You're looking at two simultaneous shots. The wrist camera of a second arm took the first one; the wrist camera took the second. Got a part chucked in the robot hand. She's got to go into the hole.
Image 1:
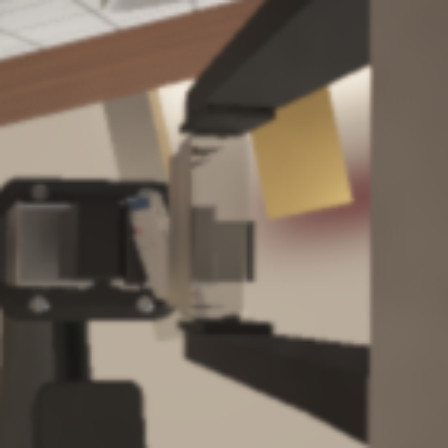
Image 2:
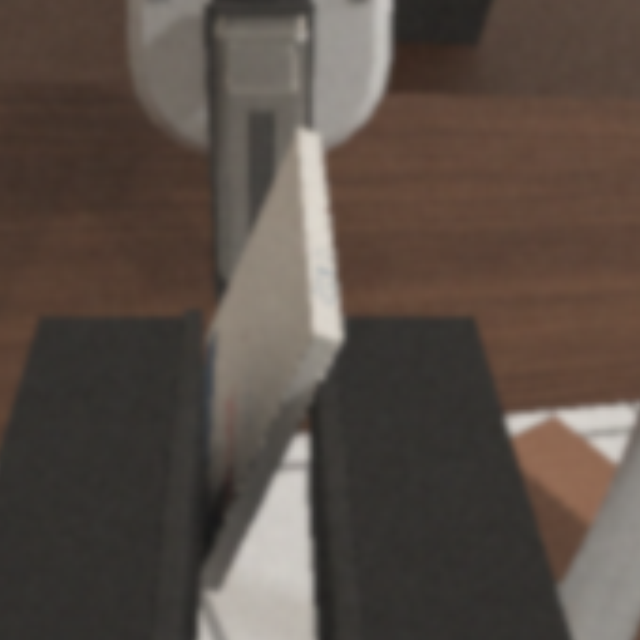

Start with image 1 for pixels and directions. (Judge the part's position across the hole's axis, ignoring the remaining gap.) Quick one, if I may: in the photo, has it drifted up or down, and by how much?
Down, 3.2 mm
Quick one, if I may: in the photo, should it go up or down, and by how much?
Up, 3.2 mm
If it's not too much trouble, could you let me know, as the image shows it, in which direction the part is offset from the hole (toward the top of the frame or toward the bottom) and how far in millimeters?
Toward the bottom of the frame, 3.2 mm
